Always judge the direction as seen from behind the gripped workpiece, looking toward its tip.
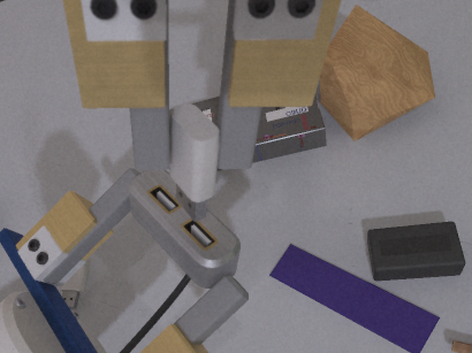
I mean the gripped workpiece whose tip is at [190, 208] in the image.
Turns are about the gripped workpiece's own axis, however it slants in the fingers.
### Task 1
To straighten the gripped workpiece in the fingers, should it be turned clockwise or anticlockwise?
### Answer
Clockwise
